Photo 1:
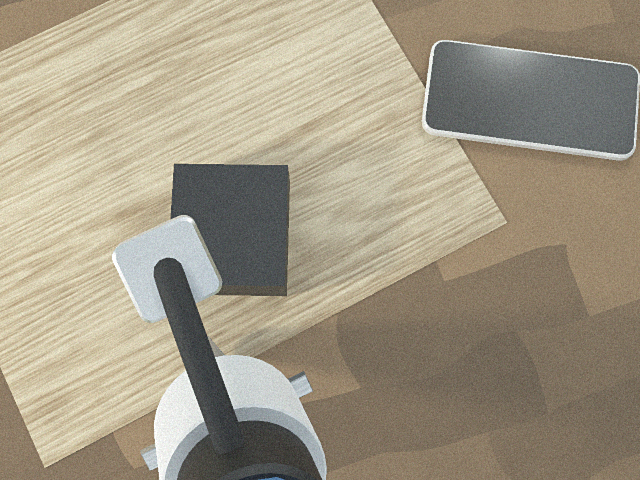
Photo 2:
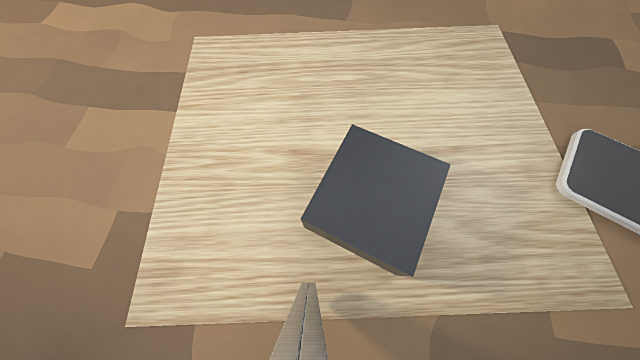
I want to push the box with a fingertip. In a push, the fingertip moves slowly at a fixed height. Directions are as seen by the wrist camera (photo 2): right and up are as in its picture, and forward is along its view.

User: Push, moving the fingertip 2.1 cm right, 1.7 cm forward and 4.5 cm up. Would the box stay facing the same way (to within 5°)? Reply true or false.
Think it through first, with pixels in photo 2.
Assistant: The push goes from (308, 290) to (338, 219).
In photo 2, it goes mostly up.
The center of mass is at (373, 197).
The push's line passes left of the center of mass.
Pushing up, left of the center of mass, turns it clockwise.
Answer: false
